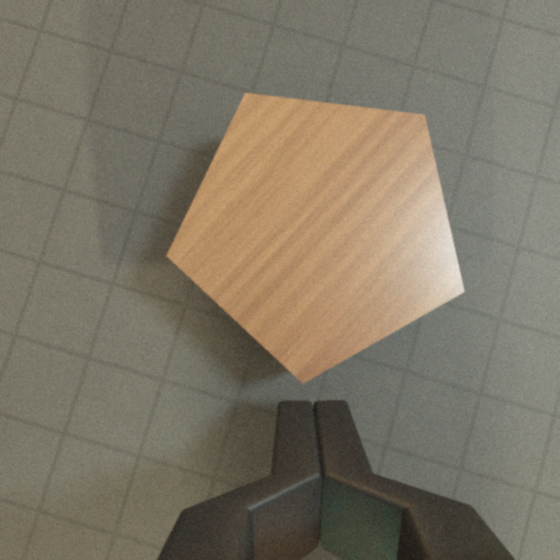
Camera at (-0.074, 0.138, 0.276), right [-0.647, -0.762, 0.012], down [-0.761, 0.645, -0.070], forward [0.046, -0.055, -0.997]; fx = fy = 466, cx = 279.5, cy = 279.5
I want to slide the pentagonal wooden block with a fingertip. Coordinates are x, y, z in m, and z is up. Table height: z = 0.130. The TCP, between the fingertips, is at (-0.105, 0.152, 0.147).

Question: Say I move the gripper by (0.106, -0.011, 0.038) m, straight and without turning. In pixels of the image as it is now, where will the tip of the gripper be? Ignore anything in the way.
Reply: (25, 41)

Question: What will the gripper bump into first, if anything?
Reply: The pentagonal wooden block

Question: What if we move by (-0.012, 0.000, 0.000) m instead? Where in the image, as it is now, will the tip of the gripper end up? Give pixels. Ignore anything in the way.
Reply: (339, 468)
